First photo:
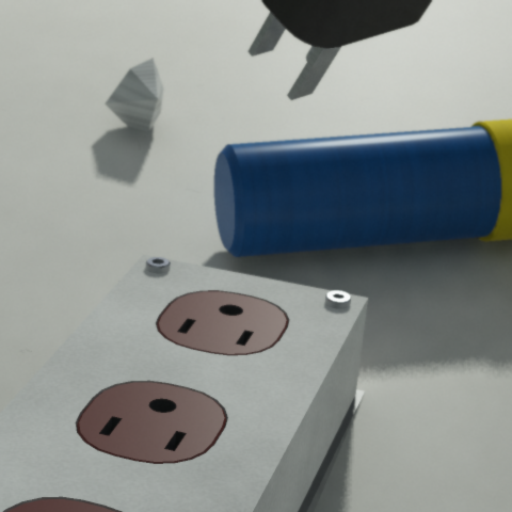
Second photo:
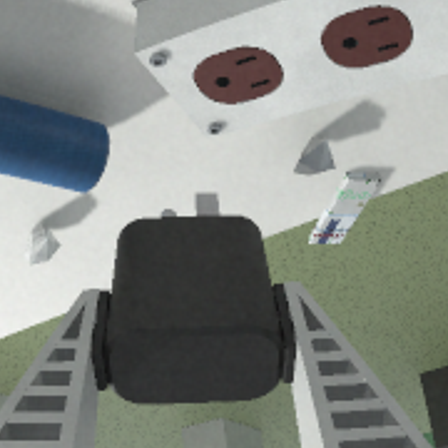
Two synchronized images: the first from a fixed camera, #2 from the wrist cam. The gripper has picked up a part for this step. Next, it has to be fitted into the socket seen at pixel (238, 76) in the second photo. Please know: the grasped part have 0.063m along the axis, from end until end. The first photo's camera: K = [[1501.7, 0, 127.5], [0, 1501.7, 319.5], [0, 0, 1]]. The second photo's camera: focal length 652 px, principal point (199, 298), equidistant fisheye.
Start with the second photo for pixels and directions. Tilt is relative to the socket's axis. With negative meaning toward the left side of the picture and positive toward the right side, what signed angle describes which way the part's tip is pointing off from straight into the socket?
-2°
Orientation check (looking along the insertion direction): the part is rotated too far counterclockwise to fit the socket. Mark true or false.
False
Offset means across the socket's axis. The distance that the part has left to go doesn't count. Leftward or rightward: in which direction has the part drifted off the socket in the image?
Leftward
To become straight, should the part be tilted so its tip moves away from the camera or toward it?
It should be tilted so its tip moves toward the camera.
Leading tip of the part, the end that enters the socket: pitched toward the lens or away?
Away
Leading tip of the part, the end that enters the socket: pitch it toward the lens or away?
Toward the lens
